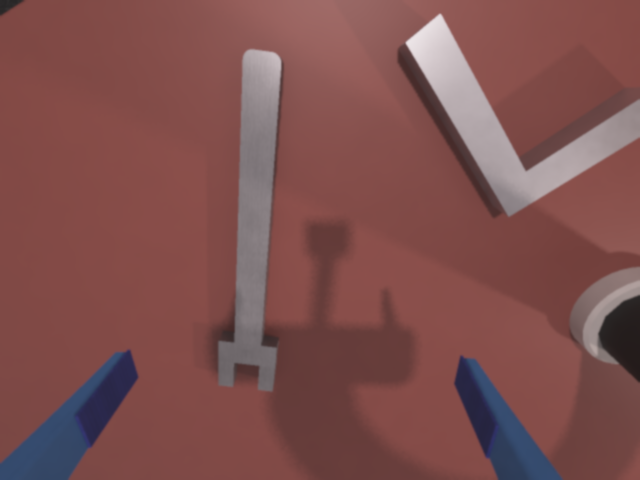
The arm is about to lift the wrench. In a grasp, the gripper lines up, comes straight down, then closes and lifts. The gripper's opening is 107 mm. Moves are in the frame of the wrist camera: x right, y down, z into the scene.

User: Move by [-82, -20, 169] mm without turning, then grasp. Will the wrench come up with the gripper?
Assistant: Yes

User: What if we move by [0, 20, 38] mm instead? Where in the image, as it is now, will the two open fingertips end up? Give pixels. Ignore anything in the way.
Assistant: [182, 376] and [421, 381]

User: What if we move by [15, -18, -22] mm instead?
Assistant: [143, 325] and [547, 332]

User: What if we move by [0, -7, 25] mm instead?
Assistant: [169, 323] and [430, 327]

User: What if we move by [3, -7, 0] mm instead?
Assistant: [143, 342] and [465, 348]

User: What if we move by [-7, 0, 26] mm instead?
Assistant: [153, 339] and [412, 344]

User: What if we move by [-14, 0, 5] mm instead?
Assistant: [103, 358] and [411, 364]
